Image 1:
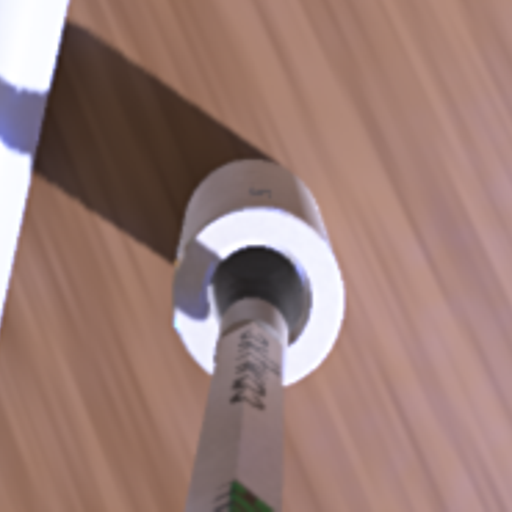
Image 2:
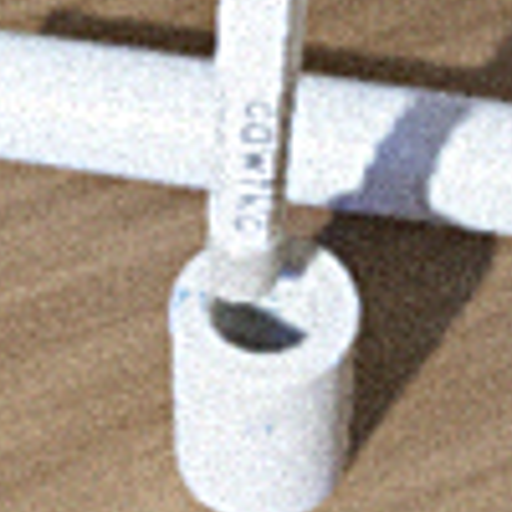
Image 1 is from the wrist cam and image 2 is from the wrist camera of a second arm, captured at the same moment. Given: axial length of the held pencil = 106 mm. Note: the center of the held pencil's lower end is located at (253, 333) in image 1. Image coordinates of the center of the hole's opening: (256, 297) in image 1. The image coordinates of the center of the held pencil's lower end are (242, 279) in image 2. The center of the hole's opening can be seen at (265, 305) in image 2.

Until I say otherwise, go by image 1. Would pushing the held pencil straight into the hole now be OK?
Not yet. Swing the held pencil's rear end 2.5 deg to the right and 2.6 deg further from the camera, pivoting on its leading end. Shift the held pencil 2.6 mm nearer to the camera. Then guide it straight in.
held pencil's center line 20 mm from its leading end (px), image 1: (247, 393)
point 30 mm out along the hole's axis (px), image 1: (262, 396)
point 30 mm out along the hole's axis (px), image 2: (268, 143)
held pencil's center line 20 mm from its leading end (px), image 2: (251, 164)
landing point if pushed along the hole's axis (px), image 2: (242, 302)
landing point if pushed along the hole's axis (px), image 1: (252, 320)
